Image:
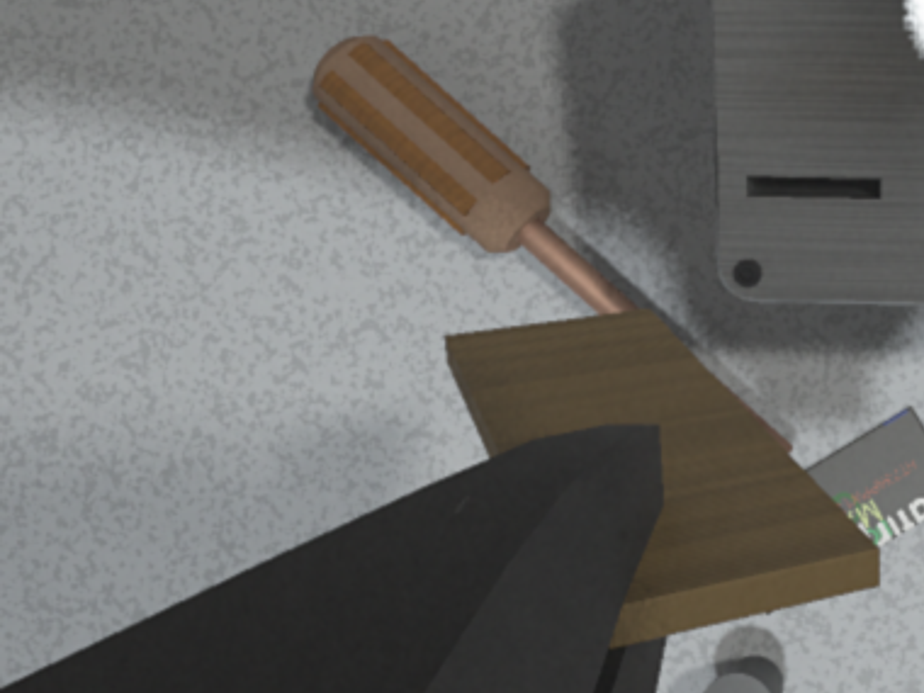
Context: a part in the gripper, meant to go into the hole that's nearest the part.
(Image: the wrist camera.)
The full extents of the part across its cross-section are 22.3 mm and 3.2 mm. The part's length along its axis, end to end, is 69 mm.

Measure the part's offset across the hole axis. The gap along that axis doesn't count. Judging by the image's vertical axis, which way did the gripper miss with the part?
Up
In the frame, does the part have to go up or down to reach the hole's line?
It has to go down in the frame.
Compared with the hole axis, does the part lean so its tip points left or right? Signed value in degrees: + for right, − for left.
-27.1
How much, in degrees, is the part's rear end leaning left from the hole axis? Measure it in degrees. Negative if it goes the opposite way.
-27.1
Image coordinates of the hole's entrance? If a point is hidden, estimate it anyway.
[813, 188]
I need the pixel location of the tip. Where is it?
[550, 334]
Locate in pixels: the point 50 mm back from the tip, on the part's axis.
[667, 501]
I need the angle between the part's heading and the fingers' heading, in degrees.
27.1°
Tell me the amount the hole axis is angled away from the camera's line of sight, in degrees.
13.9°
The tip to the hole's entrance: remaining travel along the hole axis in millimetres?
Hard to tell from nearly end-on: roughly 66 to 92 mm. A side view would settle it.
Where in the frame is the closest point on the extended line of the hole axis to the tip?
[718, 343]
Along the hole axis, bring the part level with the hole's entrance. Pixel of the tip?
[701, 181]
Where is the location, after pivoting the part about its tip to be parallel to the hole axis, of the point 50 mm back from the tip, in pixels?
[360, 526]
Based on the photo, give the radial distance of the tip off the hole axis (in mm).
19 mm
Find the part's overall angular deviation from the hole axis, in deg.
27.1°
